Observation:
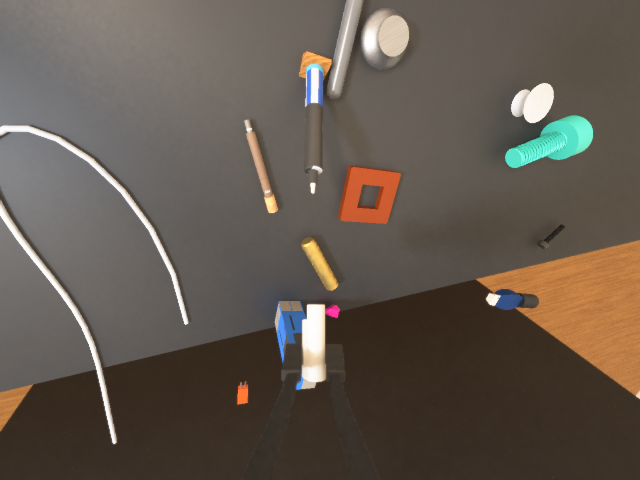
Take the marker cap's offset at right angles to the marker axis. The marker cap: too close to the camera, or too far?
Too close

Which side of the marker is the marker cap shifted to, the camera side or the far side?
The camera side, 6.9 mm.

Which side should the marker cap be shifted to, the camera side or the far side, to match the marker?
The far side, 6.9 mm.

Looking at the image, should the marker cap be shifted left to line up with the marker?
Yes
